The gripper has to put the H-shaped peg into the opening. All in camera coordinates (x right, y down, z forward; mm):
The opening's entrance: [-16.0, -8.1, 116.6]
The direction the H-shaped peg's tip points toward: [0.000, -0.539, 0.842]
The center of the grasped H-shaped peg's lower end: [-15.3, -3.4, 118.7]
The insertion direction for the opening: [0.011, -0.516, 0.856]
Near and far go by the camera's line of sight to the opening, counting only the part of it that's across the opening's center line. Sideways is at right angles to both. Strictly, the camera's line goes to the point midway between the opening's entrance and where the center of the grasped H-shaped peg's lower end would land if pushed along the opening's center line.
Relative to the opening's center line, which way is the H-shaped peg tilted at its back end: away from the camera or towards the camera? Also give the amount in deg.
away, 1°
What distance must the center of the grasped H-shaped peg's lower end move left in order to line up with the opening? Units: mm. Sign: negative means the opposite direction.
2.1
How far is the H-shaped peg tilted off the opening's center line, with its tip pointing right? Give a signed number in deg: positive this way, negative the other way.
-1
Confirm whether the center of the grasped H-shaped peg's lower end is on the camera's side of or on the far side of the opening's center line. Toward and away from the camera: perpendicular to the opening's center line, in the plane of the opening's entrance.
far side
